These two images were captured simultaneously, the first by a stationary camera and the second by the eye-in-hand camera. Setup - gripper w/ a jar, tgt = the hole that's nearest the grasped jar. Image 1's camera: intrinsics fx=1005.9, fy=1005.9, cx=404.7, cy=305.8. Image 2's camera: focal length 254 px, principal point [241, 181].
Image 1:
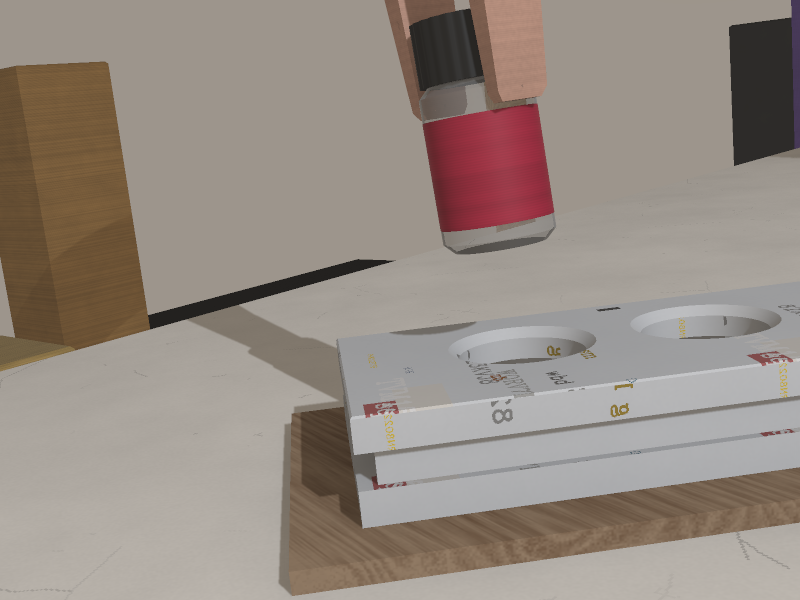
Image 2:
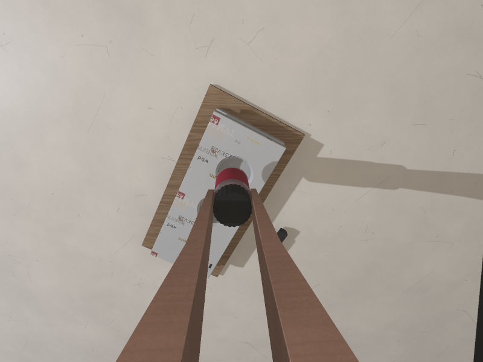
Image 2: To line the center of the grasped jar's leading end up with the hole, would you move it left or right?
right

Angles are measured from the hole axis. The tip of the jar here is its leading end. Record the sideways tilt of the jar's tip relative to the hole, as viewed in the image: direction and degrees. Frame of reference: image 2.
Left, 5°

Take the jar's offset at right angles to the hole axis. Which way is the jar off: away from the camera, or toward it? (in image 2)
toward

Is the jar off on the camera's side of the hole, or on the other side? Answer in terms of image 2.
the camera's side

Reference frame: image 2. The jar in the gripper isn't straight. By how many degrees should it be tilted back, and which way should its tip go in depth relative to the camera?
3°, tip toward the camera
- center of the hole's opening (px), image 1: [521, 343]
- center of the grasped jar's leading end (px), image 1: [501, 245]
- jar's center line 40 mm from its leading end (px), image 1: [467, 39]
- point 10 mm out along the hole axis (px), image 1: [517, 295]
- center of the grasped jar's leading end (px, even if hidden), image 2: [231, 180]
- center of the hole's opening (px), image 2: [234, 174]
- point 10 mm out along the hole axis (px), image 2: [233, 178]
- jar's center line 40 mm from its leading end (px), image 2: [232, 206]
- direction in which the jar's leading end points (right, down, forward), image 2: [-0.04, -0.37, 0.93]
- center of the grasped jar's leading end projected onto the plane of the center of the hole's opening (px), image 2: [234, 170]
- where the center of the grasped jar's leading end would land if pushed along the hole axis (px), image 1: [509, 347]

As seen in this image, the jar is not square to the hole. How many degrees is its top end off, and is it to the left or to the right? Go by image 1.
4 degrees, to the left

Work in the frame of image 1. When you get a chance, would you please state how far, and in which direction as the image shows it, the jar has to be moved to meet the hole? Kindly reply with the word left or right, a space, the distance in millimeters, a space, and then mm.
right 2 mm

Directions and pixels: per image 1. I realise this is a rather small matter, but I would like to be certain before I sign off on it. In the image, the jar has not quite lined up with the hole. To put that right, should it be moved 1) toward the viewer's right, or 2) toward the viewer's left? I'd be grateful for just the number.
1
